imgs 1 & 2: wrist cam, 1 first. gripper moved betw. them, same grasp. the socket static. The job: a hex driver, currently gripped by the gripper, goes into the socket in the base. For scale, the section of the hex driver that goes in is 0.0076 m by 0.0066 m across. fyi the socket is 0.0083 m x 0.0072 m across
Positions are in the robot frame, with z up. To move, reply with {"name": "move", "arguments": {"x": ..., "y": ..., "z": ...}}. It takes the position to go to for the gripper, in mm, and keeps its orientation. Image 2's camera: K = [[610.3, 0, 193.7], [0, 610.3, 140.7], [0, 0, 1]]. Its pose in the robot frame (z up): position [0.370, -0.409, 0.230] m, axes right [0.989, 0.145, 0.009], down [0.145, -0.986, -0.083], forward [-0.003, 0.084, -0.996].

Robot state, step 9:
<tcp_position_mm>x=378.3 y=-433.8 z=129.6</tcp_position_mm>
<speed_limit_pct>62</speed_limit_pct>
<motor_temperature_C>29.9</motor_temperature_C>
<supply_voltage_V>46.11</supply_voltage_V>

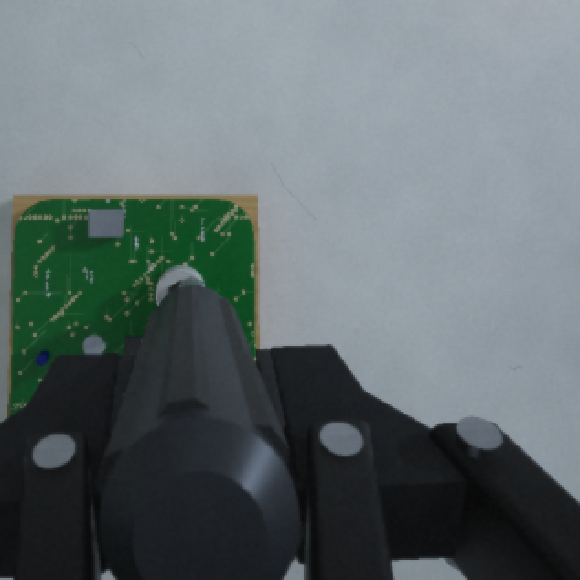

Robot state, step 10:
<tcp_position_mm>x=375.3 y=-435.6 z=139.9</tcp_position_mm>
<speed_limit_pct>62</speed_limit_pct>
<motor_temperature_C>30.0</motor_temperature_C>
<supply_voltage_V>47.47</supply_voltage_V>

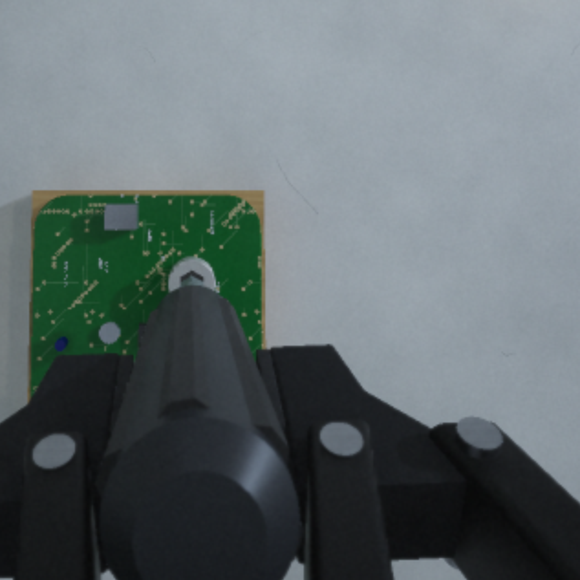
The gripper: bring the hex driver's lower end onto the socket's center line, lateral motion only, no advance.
{"name": "move", "arguments": {"x": 375.3, "y": -435.8, "z": 139.9}}
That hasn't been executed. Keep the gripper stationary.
{"name": "move", "arguments": {"x": 375.3, "y": -435.6, "z": 139.9}}
